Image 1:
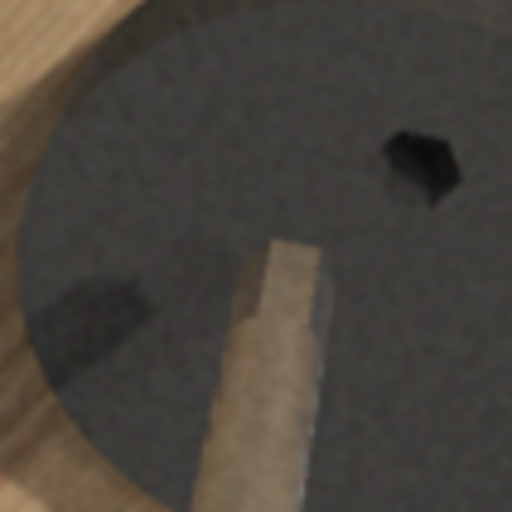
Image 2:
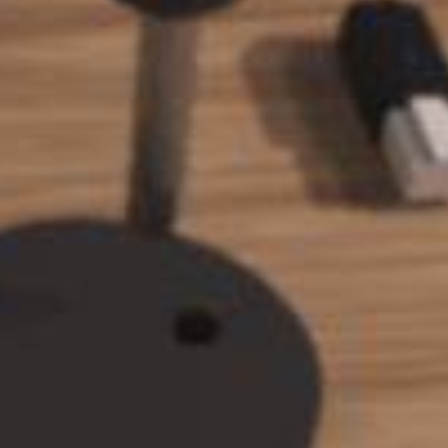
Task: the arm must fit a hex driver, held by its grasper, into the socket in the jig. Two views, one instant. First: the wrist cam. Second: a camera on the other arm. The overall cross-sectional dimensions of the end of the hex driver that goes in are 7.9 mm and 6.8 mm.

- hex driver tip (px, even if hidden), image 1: [289, 272]
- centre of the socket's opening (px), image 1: [415, 170]
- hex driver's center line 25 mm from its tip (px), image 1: [249, 488]
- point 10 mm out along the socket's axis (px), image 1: [402, 235]
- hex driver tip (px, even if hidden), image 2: [153, 222]
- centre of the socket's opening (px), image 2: [194, 327]
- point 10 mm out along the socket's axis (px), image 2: [201, 276]
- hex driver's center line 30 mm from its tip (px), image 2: [166, 62]
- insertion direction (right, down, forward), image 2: [0.05, 0.75, 0.66]
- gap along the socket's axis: 15.2 mm
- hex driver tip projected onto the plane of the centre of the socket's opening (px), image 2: [143, 300]
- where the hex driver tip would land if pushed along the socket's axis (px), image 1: [314, 171]

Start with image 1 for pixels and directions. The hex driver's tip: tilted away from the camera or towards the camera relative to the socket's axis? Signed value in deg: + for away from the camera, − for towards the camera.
-4

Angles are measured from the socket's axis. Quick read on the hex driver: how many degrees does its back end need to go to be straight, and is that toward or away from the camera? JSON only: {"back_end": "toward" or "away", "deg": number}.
{"back_end": "toward", "deg": 4}

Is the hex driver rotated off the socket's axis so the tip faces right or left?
left

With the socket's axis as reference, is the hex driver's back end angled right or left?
right

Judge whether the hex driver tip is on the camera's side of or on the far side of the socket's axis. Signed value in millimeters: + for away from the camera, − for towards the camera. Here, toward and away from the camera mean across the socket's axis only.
+2.2

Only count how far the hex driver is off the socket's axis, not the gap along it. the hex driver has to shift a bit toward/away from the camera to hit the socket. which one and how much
toward, 2.2 mm

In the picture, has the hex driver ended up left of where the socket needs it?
Yes

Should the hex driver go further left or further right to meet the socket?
right
